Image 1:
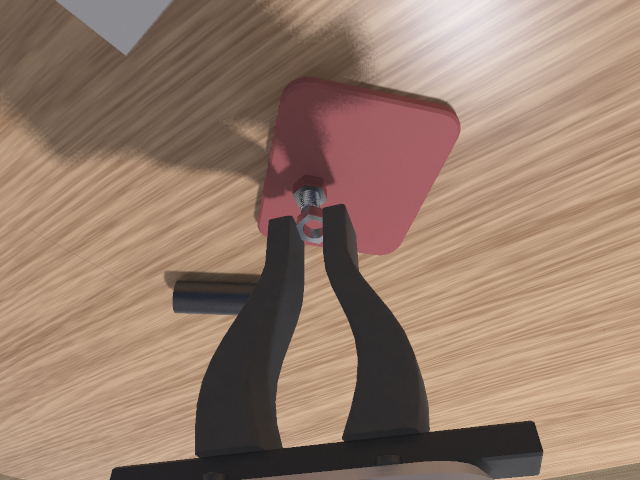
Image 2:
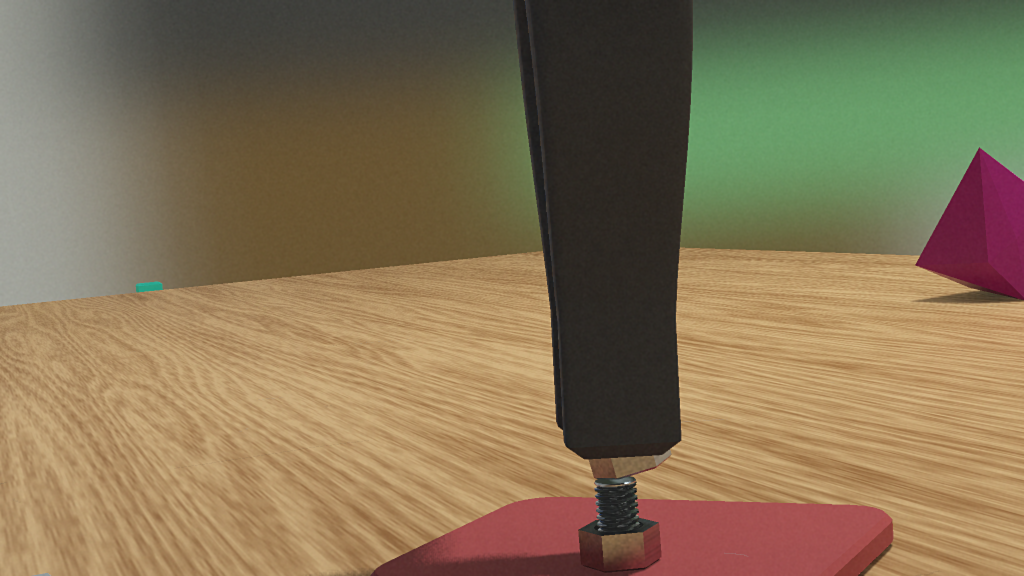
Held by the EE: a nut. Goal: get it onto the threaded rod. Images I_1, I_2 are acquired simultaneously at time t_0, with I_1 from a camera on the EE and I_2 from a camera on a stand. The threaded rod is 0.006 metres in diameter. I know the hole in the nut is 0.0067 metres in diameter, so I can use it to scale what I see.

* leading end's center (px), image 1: (315,219)
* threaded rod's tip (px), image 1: (309,211)
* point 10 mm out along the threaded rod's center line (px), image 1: (309,235)
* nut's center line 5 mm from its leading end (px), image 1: (314,229)
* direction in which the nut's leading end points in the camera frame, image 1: [0.05, -0.58, 0.81]
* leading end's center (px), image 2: (633,468)
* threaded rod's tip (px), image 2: (614,479)
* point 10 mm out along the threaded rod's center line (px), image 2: (609,407)
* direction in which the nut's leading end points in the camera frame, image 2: [0.29, 0.96, 0.07]
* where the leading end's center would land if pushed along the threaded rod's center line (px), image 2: (634,476)
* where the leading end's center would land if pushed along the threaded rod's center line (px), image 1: (315,217)

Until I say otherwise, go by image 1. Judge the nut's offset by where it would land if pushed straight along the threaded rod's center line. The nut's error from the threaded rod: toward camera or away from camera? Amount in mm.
Away from camera, 2.3 mm.

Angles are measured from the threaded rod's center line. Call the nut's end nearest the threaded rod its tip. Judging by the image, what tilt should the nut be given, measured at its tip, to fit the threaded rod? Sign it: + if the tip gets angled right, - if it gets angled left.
-3°

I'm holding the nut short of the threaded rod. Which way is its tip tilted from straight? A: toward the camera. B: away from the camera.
B

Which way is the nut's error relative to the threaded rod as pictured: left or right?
Right
